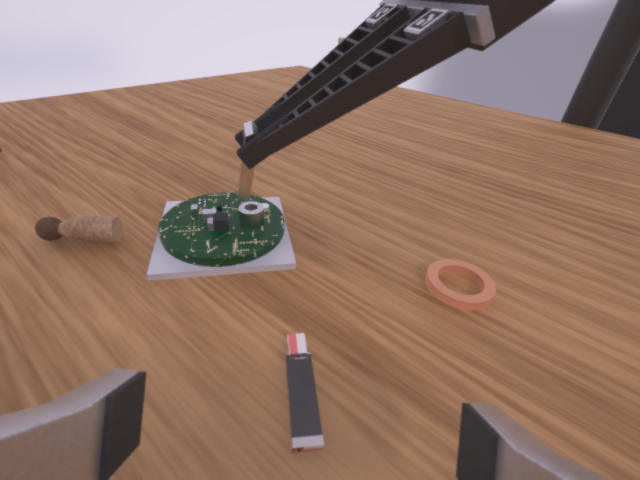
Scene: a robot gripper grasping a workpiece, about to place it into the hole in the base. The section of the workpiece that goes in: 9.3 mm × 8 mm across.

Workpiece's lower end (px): (243, 195)
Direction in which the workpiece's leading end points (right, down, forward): [-0.24, 0.75, 0.61]
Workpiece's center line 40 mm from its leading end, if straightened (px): (239, 134)
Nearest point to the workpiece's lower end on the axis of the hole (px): (250, 195)

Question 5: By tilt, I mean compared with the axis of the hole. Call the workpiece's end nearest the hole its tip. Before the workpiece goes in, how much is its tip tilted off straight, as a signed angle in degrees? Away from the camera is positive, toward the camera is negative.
+5.1°

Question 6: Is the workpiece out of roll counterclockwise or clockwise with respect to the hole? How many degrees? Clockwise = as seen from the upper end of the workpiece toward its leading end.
Unclear from this view: somewhere between 9.0° clockwise and 24.0° counterclockwise. A closer look or another angle would help.

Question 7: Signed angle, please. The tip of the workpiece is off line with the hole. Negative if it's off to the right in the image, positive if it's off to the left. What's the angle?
9.7°

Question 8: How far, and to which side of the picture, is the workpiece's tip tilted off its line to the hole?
9.7° to the left
